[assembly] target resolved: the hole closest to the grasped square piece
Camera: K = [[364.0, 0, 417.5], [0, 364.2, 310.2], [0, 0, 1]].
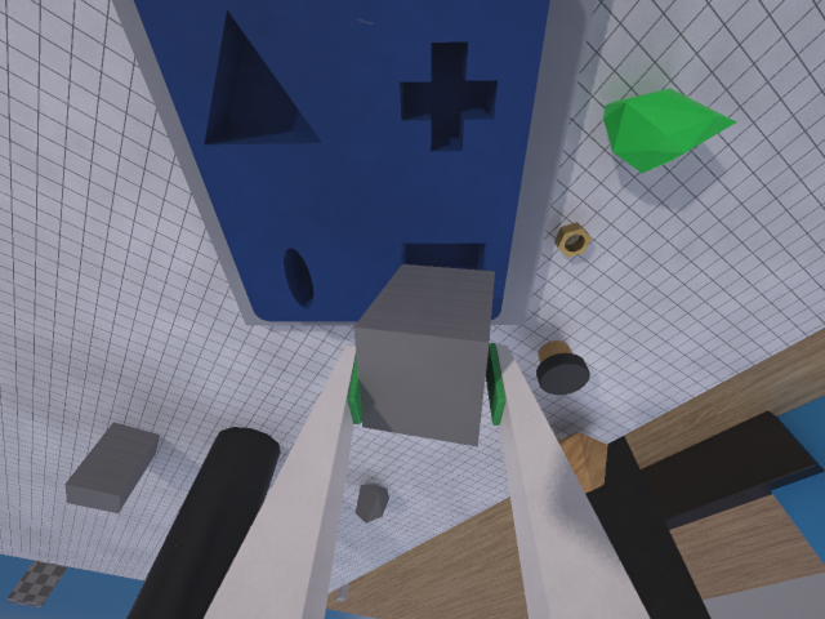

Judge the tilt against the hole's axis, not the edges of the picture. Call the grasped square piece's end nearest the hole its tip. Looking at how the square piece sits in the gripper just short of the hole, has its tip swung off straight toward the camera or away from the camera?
Its tip has swung 13° away from the camera.
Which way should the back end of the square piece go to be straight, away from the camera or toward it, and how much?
Away from the camera, 13 degrees.
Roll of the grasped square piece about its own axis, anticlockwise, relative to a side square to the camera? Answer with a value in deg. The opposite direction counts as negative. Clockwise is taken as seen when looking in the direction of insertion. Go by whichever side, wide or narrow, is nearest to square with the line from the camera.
14
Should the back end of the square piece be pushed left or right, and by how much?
Right, 10°
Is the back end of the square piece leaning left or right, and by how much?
Left, 10°
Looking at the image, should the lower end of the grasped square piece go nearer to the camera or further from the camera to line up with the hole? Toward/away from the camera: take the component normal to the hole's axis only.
Further
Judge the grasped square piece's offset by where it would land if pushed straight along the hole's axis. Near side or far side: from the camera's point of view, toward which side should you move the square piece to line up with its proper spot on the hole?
Far side
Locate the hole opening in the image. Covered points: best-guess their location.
(443, 279)
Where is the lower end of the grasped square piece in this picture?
(445, 309)
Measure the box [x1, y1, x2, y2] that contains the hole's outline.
[402, 244, 485, 310]
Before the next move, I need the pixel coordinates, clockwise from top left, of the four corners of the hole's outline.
(402, 245), (485, 244), (478, 310), (405, 310)
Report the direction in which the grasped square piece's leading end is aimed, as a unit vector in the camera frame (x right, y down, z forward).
[0.21, -0.44, 0.87]
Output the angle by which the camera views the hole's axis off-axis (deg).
34
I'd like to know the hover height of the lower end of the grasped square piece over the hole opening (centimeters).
2.93
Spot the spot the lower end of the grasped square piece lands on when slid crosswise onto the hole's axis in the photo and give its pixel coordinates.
(445, 315)
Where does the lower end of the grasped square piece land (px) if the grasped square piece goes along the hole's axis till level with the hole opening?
(443, 274)
